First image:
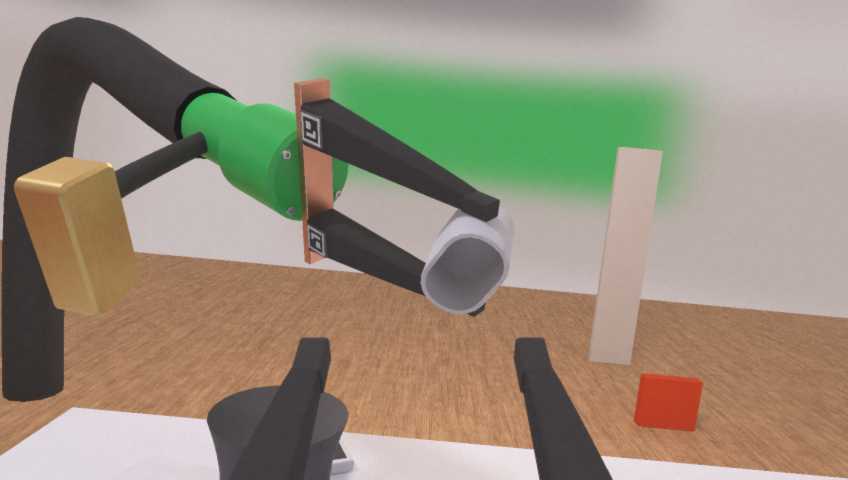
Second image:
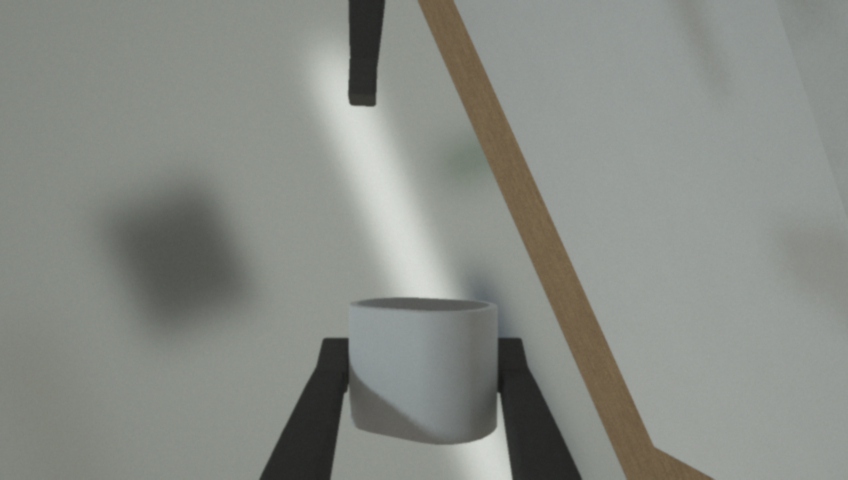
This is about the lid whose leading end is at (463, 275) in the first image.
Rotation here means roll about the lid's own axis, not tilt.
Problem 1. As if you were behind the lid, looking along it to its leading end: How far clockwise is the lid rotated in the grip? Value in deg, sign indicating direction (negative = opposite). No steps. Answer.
-29.0
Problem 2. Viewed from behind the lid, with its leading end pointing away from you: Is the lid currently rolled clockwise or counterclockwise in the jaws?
counterclockwise
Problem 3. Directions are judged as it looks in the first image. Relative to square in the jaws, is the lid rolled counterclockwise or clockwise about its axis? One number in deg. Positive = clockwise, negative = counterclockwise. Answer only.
29.0
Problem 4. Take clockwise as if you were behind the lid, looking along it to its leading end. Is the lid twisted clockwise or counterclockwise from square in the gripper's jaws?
counterclockwise
